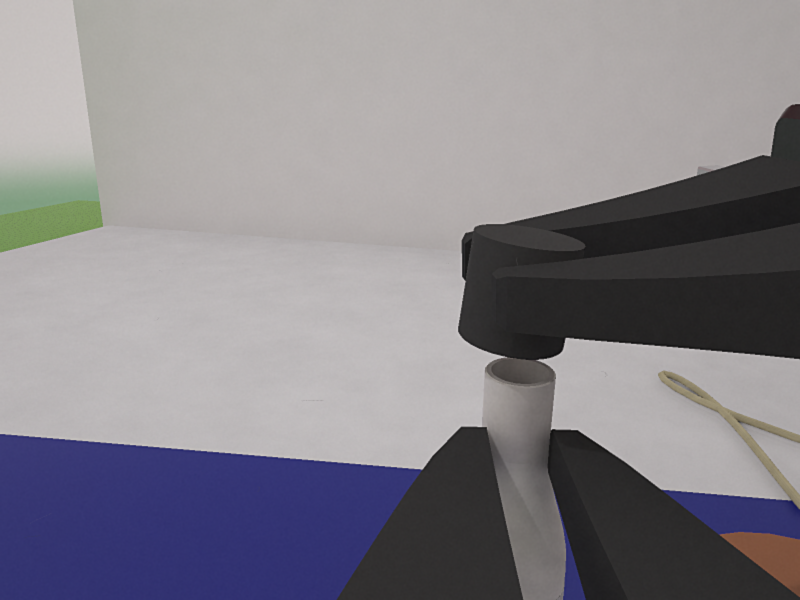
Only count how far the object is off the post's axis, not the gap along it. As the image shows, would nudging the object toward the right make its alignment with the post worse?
No

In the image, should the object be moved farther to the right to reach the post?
Yes

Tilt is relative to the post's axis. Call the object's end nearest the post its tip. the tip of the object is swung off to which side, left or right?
left

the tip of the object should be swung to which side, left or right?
right

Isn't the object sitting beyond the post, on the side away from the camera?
Yes

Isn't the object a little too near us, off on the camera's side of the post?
No

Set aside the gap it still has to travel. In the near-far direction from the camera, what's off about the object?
It's too far from the camera.

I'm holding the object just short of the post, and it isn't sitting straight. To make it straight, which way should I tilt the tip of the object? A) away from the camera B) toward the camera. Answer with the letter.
A
